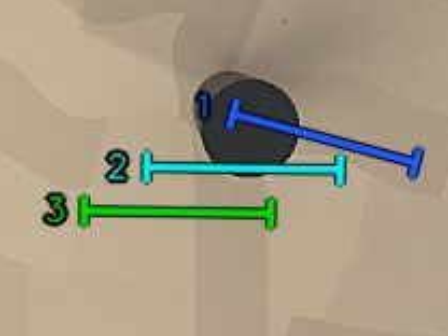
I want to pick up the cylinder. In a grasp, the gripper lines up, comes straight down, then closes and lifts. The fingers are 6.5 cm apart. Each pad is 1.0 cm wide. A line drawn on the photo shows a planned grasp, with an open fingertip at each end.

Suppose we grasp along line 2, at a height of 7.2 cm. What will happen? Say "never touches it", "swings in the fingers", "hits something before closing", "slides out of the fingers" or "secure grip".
slides out of the fingers
